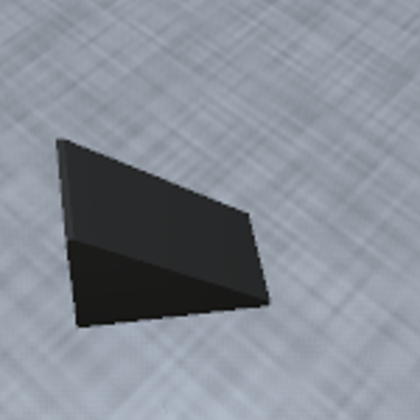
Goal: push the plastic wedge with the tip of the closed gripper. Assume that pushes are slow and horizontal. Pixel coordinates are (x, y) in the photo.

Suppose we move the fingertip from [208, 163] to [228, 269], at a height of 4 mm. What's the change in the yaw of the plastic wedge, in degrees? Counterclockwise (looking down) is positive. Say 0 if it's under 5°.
-42
